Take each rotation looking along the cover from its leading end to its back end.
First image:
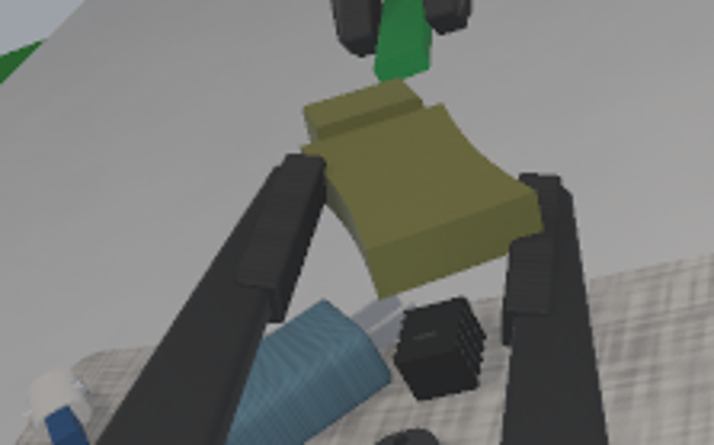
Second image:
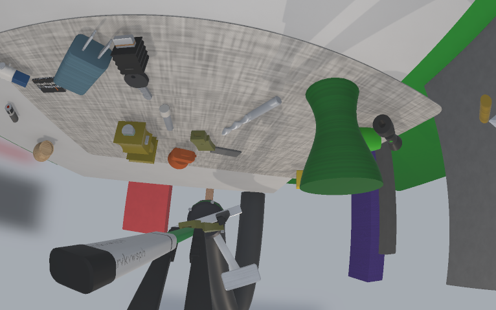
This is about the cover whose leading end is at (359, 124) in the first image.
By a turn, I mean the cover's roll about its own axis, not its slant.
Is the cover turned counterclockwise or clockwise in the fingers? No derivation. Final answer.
Clockwise
